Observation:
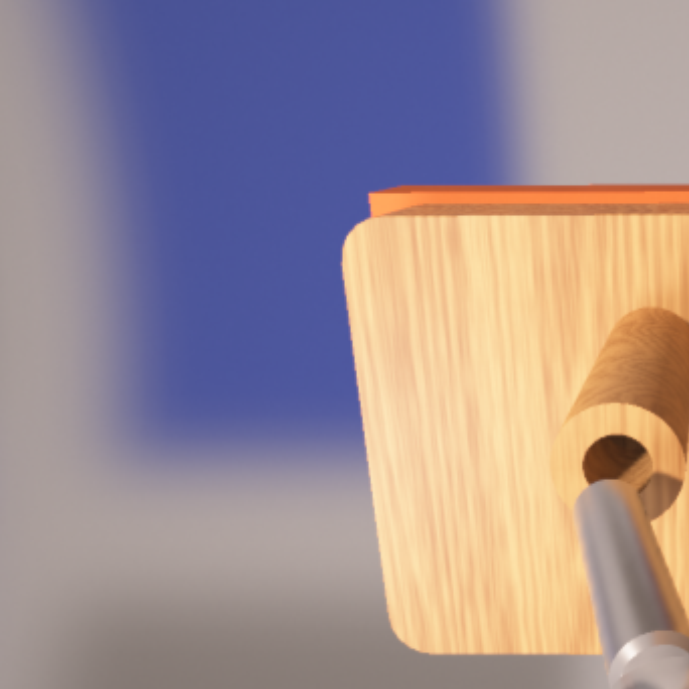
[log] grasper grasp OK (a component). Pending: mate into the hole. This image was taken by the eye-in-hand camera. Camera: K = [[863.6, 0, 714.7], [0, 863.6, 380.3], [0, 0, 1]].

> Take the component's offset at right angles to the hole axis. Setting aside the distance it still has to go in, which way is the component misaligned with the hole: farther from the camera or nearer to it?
Farther

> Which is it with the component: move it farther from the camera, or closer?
Move it closer to the camera, 1.4 mm.

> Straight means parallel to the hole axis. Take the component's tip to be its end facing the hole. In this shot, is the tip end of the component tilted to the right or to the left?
It's tilted to the left.

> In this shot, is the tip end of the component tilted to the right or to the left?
It's tilted to the left.
